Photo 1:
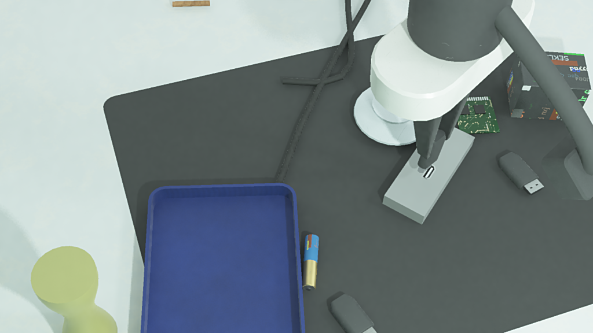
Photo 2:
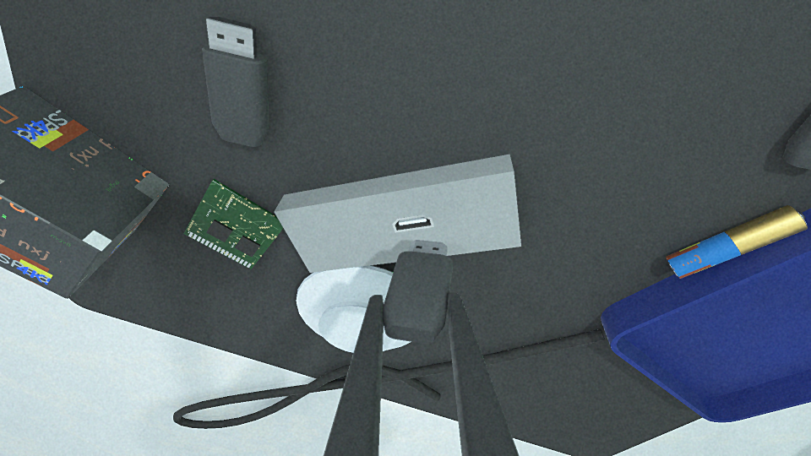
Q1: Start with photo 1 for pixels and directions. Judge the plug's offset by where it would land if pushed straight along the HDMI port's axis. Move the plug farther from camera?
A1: Yes
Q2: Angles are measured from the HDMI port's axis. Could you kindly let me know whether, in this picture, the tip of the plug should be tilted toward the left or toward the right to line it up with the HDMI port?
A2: The tip should be tilted toward the right.
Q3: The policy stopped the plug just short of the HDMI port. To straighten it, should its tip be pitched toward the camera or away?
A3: Its tip should be pitched away from the camera.
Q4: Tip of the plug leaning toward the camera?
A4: Yes
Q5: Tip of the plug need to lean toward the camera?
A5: No
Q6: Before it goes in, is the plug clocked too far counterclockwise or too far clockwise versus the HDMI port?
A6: clockwise
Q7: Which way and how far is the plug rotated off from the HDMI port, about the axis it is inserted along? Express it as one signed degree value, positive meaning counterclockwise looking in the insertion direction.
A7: -12.7°
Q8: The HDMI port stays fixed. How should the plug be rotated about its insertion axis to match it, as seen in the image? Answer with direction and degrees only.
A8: counterclockwise 12.7 degrees
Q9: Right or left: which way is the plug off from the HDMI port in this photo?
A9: It's off to the left.
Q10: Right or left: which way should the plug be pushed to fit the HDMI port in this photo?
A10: It should be pushed to the right.
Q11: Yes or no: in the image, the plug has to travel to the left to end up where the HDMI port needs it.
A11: No
